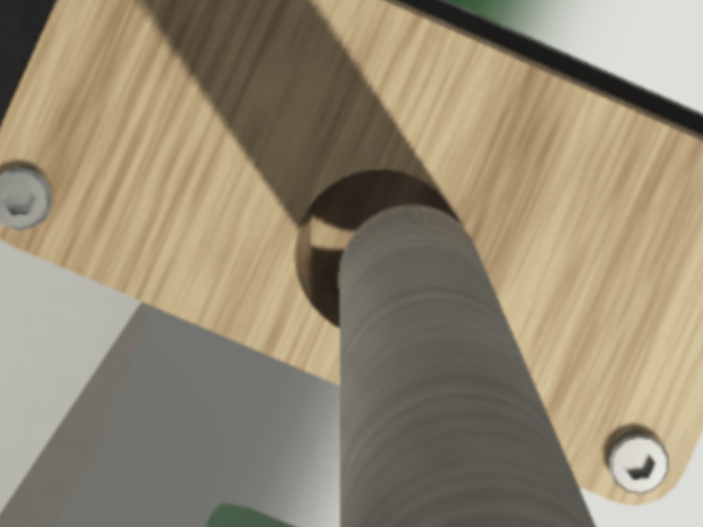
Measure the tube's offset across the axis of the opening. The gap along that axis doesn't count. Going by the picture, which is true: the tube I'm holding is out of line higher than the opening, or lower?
lower

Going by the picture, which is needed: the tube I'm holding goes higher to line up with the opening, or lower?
higher

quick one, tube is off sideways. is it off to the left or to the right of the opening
to the right

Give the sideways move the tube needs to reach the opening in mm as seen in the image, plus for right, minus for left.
-3.7 mm

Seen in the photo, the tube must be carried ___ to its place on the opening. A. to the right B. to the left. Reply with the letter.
B

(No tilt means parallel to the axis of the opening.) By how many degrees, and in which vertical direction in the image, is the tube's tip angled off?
3° up

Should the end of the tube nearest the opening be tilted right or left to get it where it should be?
right

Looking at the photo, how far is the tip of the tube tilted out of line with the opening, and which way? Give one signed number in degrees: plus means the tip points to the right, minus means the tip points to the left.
-6°

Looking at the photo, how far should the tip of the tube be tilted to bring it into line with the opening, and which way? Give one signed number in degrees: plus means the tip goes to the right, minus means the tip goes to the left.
6°
